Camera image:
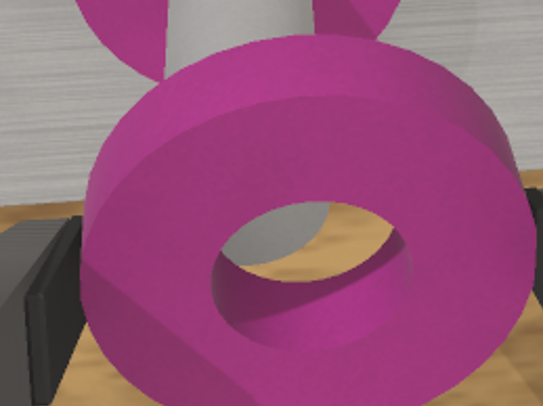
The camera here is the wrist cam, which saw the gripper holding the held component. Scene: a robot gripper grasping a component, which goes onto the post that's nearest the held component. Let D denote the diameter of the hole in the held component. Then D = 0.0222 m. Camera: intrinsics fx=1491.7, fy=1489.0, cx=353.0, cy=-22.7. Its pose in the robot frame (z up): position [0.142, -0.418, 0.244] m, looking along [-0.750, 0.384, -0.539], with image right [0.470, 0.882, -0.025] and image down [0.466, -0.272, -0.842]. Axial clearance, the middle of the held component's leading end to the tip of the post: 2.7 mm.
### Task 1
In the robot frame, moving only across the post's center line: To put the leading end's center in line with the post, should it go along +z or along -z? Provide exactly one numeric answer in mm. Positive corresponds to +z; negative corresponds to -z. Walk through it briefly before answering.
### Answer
Move right ≈ -6.9 mm, along [0.40, 0.92, -0.02]
Move to the far side ≈ 0.5 mm, along [-0.01, -0.02, -1.00]
z: -6.9 × -0.02 + 0.5 × -1.0 = -0.4 mm
Final answer: -0.4

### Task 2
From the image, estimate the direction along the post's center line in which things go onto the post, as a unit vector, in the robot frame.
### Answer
[-0.92, 0.40, 0.00]

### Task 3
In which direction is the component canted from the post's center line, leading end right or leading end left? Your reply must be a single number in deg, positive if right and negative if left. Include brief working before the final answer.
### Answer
Leading end at (303, 211)
10 mm back along its center line: (311, 271)
If it were straight, that would be at (308, 271)
The difference has a component of 3.2 px right
At about 9.08 px/mm, that's 3.2 / 9.08 = 0.4 mm
Its rear end leans asin(0.4 / 10) = 2° that way, so its leading end points left
Final answer: -2

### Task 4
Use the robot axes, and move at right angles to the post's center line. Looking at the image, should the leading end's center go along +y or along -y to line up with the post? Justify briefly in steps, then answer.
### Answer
Move right ≈ -6.9 mm, along [0.40, 0.92, -0.02]
Move to the far side ≈ 0.5 mm, along [-0.01, -0.02, -1.00]
y: -6.9 × 0.92 + 0.5 × -0.02 = -6.4 mm
Final answer: -y

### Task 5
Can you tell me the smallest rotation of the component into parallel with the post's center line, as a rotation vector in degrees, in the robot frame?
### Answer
[0, 0, -2]

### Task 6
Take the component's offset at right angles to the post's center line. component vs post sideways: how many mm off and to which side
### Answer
6.9 mm, right

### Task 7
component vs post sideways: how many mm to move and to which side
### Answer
6.9 mm, left

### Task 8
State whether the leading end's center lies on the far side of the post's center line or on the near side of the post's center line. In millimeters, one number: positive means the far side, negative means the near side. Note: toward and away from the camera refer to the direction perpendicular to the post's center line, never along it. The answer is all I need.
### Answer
-0.5
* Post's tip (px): (244, 202)
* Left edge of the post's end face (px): (158, 206)
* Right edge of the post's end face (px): (330, 197)
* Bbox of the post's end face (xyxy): [158, 134, 329, 265]
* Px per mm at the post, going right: 8.6
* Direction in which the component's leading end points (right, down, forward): [-0.11, -0.53, 0.84]
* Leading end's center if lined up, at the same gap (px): (244, 217)
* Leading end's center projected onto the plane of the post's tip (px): (302, 195)
